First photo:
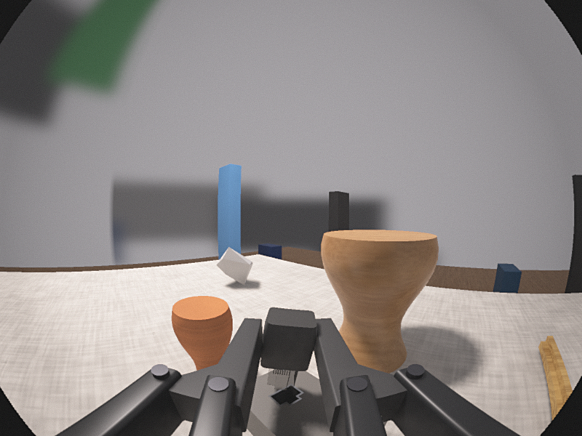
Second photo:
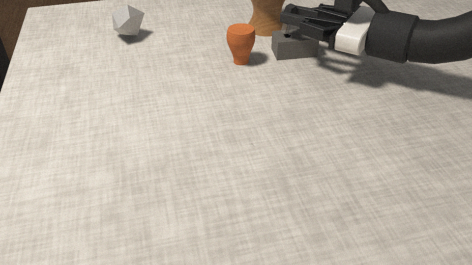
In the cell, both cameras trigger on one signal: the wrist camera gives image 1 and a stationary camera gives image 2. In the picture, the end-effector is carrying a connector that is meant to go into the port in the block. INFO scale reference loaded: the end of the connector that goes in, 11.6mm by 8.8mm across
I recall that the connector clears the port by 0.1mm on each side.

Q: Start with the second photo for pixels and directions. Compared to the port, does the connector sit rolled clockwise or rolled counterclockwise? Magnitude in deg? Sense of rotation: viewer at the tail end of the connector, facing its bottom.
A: clockwise, 40°

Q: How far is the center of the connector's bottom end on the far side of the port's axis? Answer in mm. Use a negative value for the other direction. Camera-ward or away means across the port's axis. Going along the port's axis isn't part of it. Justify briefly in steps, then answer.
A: The second photo: bottom at [284, 31], port at [287, 35]
The first photo: bottom at [280, 380], port at [286, 394]
Let g be the gap along the axis, d the offset away from the second photo's camera, and s the offset to the right in the second photo
s ≈ -4.1 mm
In the second photo it looks 5.4 mm out along the axis: 0.9 g + 0.44 d = 5.4
In the first photo it looks -2.3 mm across the axis (right is positive): 0.91 d + 0.41 s = -2.3
Solving: g = 6.3 mm, d = -0.7 mm
Answer: -0.7

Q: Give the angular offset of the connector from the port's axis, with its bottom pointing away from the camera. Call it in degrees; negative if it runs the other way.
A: -3

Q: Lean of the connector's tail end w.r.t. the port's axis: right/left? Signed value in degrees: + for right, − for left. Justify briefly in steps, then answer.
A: Bottom at [284, 31]
30 mm back along its center line: [289, 11]
If it were straight, that would be at [285, 11]
The difference has a component of 3.9 px right
At about 0.74 px/mm, that's 3.9 / 0.74 = 5.3 mm
Its tail end leans asin(5.3 / 30) = 10° that way, so its bottom points left
Answer: +10
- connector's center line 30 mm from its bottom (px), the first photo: [289, 334]
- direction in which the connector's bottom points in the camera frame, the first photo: [-0.12, 0.98, 0.15]
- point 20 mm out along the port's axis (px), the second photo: [288, 22]
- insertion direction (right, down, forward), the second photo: [0.01, 0.78, 0.63]
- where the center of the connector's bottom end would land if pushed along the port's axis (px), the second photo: [284, 35]
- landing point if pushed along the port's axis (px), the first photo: [280, 389]
